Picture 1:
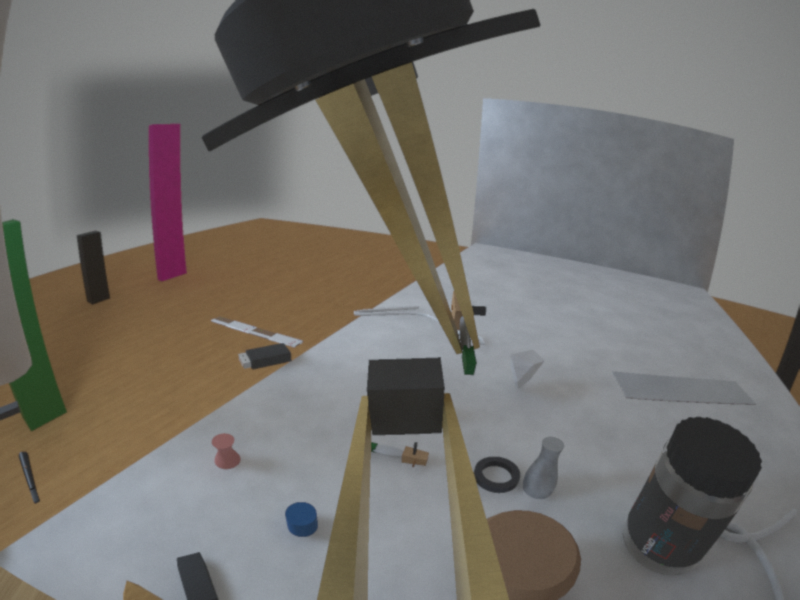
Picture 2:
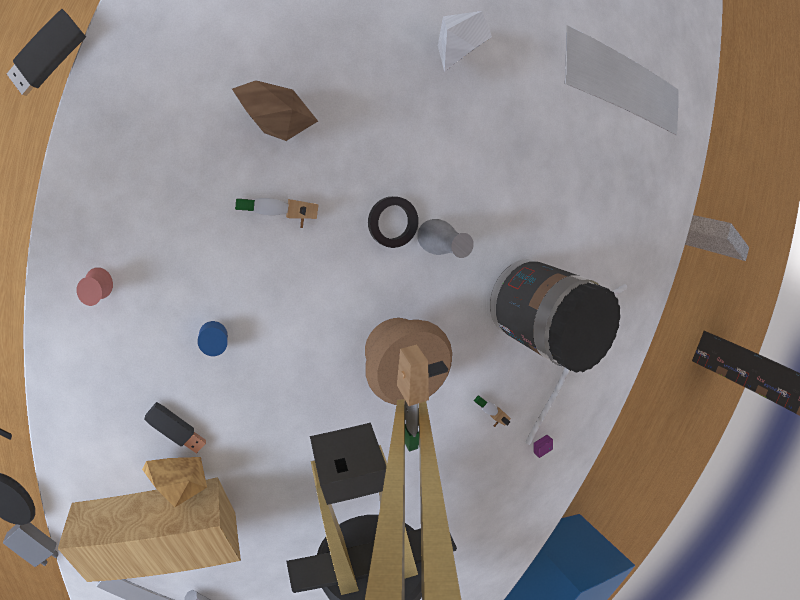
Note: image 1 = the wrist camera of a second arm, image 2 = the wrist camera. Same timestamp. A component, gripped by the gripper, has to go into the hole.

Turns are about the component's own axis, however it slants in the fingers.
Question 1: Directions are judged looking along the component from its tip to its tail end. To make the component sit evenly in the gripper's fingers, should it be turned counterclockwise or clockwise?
counterclockwise
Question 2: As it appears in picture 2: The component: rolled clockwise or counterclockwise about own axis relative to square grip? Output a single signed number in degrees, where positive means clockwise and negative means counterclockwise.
-23
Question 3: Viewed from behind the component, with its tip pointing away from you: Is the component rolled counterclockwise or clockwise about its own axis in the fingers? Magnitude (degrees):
counterclockwise, 23°
